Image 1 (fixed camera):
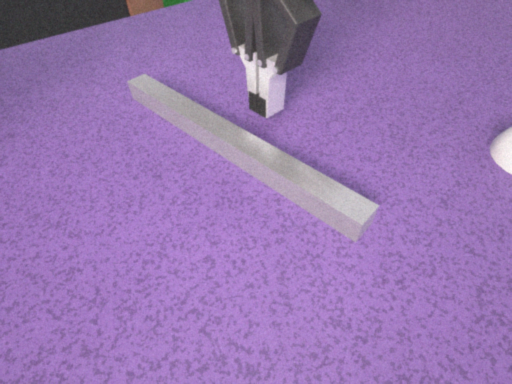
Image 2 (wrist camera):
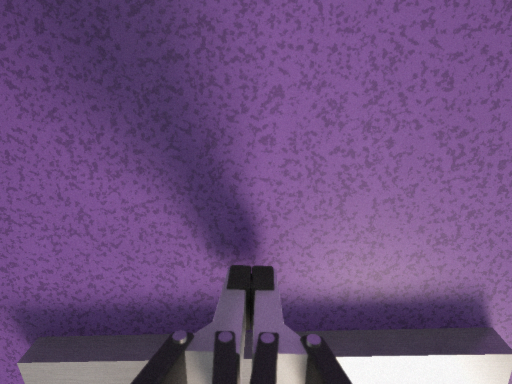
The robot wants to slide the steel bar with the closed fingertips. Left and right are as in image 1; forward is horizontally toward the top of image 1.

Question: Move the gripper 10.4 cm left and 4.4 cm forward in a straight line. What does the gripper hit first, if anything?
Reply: The steel bar
